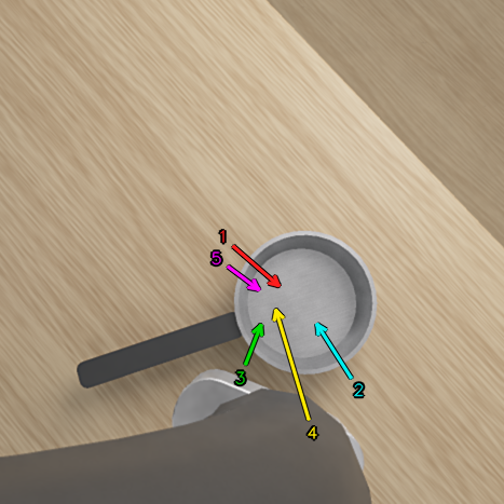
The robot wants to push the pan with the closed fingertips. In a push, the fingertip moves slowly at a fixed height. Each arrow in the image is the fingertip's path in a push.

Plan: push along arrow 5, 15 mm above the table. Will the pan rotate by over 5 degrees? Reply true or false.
false

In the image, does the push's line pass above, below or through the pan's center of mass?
Through it

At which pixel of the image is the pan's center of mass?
[287, 307]

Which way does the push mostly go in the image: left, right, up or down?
right

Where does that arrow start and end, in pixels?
From [228, 267] to [258, 289]
